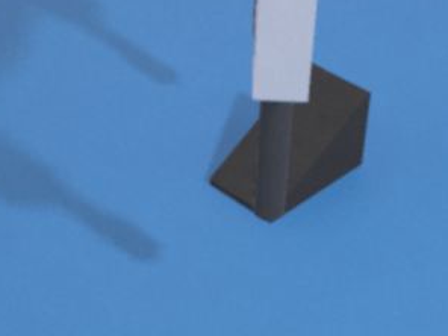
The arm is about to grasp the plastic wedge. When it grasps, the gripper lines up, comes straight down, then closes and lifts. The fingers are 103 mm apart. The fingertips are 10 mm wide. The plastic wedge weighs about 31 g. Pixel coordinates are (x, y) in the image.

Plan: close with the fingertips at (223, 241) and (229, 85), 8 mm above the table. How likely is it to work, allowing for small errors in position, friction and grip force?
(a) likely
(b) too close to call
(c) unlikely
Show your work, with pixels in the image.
Way in: clear.
The fingers overlap it by 5 mm from their tips.
They meet a corner or a slope.
That's too steep for friction to hold.
Answer: c
